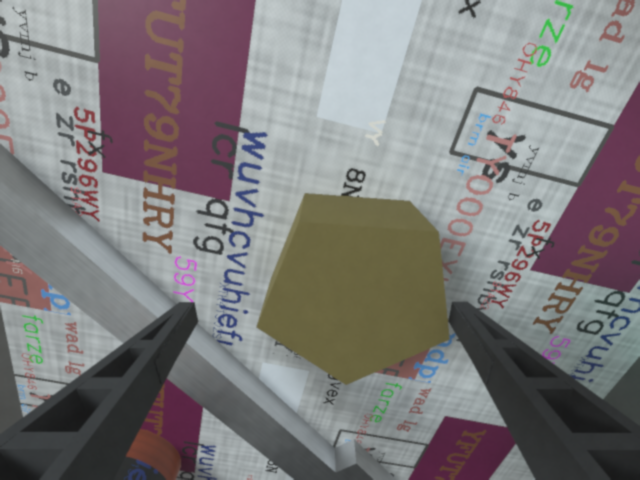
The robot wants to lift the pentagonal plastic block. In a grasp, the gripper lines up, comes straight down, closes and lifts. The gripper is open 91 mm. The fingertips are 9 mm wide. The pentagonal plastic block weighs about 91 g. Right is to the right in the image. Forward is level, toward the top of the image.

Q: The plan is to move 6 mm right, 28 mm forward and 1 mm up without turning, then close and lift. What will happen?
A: It's held firmly, and lifts cleanly.

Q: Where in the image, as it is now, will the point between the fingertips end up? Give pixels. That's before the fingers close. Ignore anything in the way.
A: [341, 241]

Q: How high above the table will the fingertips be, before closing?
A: 29 mm
